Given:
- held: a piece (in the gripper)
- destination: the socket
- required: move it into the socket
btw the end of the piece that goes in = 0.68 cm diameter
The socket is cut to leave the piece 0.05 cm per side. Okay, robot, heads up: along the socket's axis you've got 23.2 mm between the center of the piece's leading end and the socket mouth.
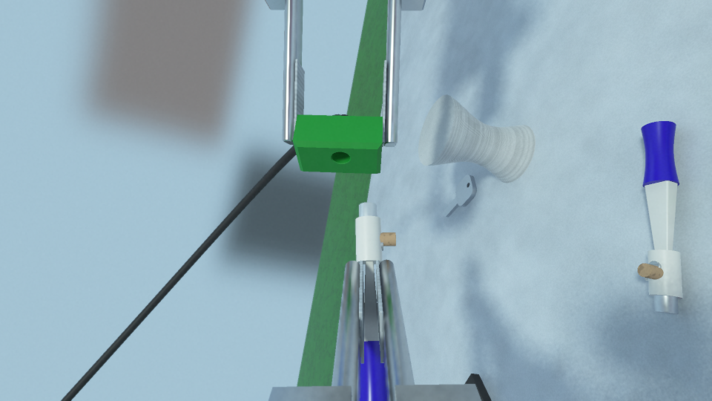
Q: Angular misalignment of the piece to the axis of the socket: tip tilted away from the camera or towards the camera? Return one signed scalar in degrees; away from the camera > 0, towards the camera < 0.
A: -12
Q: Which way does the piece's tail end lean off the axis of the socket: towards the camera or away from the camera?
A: away
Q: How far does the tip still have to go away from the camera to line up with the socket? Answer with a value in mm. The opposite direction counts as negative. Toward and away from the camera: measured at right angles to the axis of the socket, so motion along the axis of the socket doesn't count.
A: 2.5
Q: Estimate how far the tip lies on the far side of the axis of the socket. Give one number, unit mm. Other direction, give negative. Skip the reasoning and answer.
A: -2.5
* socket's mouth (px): x=340, y=158
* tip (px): x=367, y=204
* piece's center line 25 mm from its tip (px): x=369, y=270
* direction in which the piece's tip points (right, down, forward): [-0.02, -0.95, 0.32]
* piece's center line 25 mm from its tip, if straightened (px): x=364, y=266
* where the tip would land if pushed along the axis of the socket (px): x=369, y=156
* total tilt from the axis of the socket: 13°
